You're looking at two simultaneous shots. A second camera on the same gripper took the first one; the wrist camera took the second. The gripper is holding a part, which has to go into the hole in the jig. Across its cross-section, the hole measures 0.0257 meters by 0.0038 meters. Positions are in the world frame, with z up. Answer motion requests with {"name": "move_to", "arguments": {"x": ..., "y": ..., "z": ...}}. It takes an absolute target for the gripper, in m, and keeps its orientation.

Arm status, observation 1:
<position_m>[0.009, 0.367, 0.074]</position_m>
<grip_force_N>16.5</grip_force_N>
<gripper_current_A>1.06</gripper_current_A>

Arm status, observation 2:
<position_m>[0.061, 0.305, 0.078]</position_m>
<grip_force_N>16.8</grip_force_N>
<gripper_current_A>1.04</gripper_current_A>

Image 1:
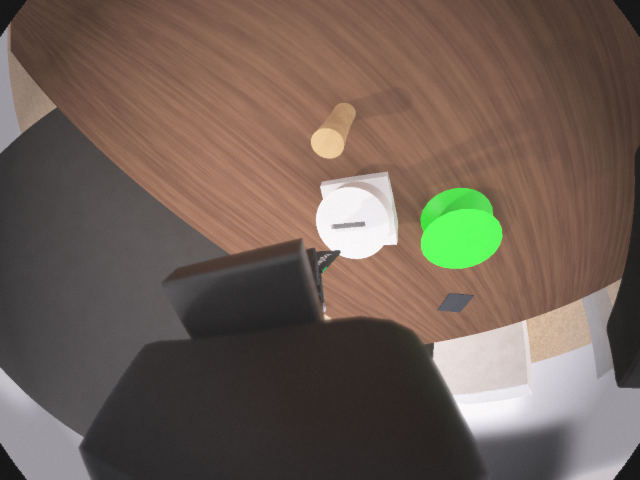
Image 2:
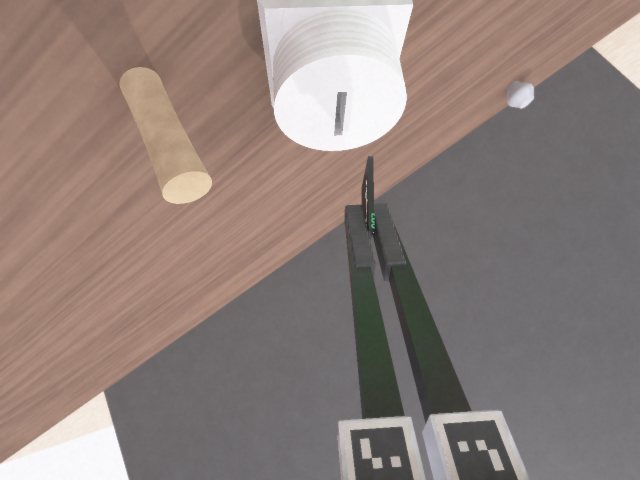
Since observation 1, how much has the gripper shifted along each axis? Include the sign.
[0.052, -0.062, 0.004]
